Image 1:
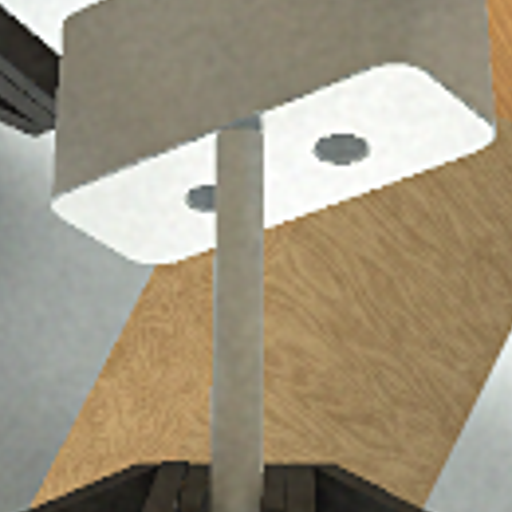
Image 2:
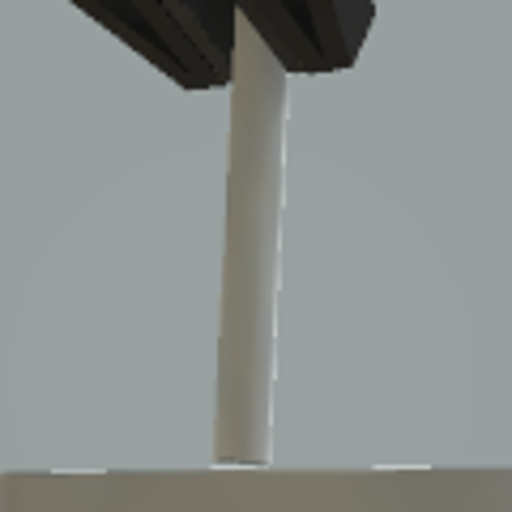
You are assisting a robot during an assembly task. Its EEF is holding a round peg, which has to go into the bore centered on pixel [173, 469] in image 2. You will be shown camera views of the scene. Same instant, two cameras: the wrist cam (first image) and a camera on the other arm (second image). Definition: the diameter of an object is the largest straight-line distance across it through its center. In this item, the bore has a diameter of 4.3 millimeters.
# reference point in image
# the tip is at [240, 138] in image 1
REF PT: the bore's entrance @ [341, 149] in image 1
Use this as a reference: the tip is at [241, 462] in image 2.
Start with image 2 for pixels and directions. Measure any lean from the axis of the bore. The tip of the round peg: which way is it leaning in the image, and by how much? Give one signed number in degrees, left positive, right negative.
4°
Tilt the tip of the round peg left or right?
Right
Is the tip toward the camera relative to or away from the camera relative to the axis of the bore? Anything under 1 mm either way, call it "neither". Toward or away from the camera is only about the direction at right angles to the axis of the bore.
toward
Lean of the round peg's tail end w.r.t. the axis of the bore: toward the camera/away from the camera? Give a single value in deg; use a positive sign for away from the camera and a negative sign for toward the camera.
4
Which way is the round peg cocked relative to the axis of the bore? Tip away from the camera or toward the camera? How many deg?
4 deg toward
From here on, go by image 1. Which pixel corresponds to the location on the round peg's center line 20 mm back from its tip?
[237, 370]
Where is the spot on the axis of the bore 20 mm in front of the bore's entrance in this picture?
[346, 369]
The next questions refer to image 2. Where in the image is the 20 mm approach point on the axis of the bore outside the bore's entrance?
[170, 194]
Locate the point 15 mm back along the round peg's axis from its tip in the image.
[251, 247]
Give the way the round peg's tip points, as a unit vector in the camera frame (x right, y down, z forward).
[-0.05, 0.99, -0.11]
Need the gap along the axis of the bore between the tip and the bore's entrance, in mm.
0.4
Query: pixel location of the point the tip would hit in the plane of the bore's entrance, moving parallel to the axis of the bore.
[241, 468]
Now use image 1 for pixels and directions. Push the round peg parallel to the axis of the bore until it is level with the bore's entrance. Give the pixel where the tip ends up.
[240, 133]
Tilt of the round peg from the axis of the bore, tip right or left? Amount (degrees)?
0 deg
